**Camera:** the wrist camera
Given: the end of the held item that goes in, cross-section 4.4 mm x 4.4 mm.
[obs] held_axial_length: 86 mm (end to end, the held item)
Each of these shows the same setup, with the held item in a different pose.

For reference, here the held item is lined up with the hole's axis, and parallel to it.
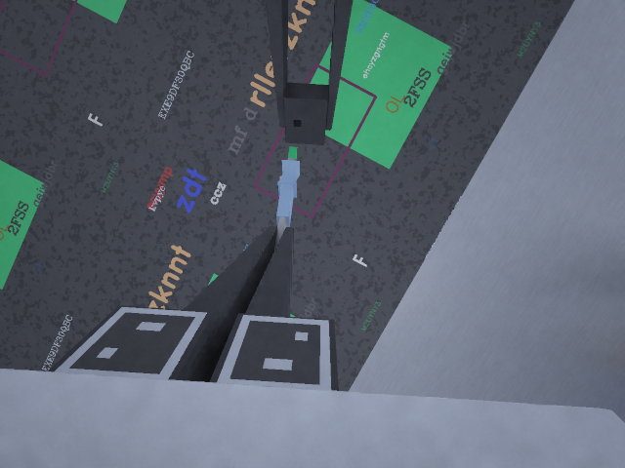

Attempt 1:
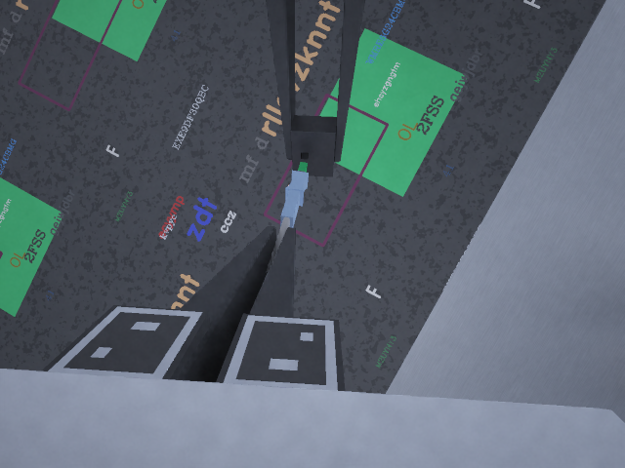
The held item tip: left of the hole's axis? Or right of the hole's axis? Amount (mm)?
Right, 0.6 mm

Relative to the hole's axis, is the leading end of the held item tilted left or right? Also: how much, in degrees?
Right, 4°
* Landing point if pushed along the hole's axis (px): x=304, y=160

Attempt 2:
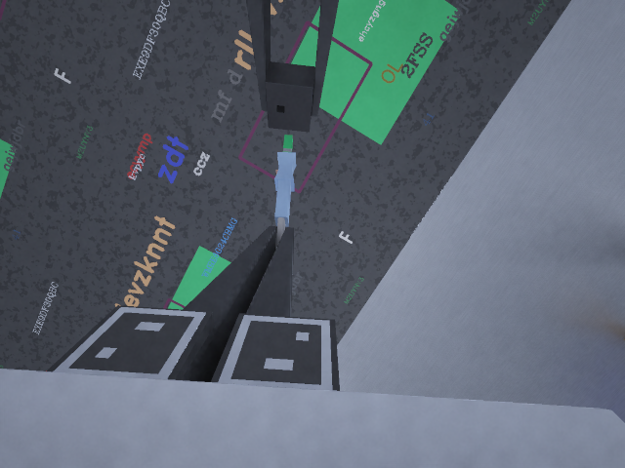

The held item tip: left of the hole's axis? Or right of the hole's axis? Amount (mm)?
Right, 6.9 mm

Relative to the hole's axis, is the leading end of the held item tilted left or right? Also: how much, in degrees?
Left, 2°
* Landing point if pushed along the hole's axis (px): x=292, y=110

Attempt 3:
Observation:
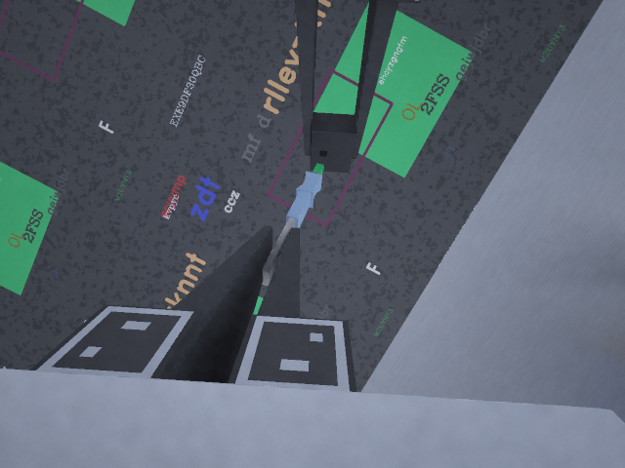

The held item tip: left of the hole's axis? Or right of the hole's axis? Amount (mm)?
Left, 1.2 mm

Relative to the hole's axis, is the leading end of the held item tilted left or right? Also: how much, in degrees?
Right, 13°
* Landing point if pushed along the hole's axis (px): x=321, y=153

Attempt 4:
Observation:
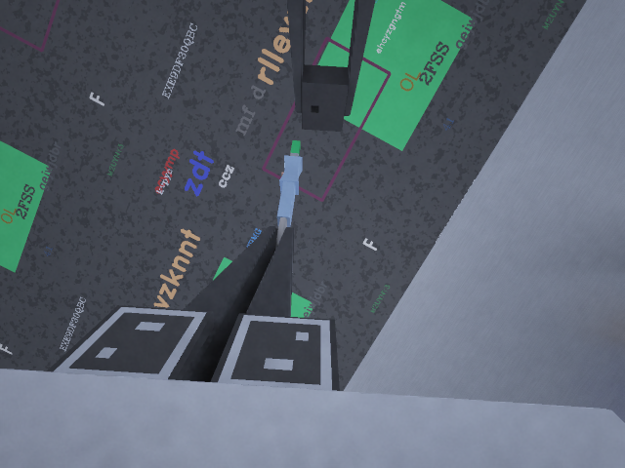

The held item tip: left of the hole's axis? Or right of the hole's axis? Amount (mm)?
Left, 8.4 mm

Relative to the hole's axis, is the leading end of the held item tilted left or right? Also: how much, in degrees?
Right, 2°
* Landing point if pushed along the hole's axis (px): x=300, y=113

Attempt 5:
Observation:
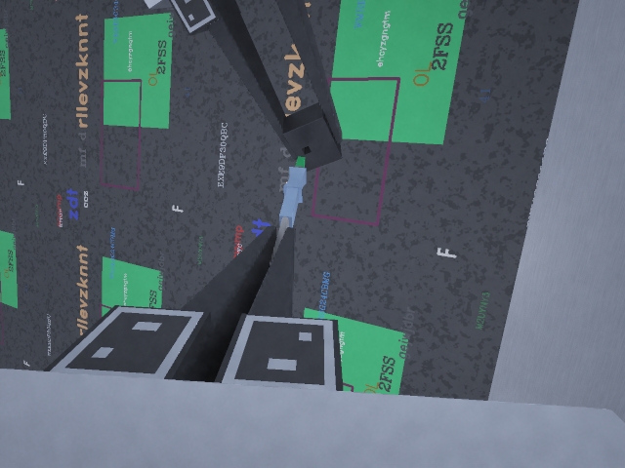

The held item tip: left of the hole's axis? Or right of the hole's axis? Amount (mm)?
Left, 2.8 mm

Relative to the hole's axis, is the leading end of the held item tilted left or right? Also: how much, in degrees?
Right, 8°
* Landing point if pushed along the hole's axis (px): x=301, y=148
